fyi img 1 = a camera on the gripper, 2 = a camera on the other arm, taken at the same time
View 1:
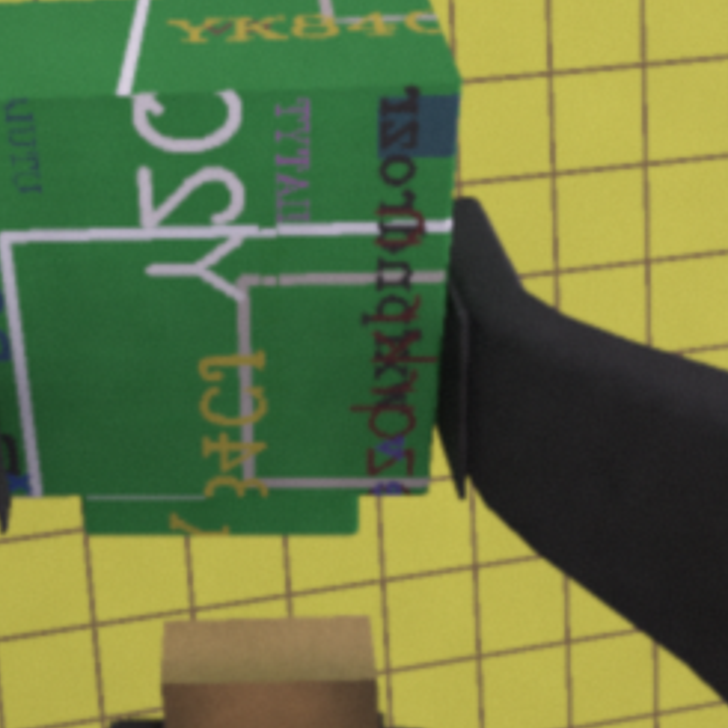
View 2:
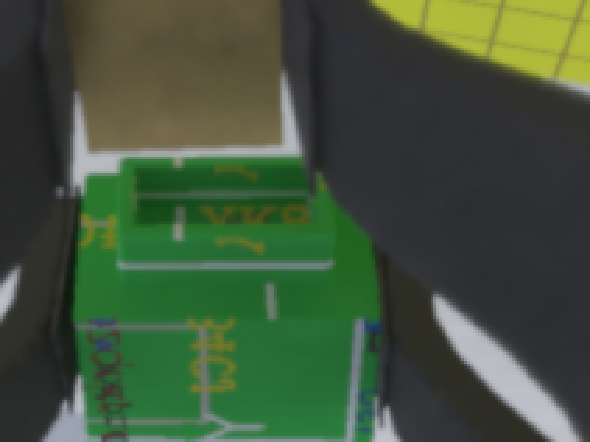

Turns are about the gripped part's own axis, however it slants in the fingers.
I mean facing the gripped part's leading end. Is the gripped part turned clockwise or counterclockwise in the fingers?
counterclockwise
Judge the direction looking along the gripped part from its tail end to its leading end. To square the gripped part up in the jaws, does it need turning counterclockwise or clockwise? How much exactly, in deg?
counterclockwise, 4 deg
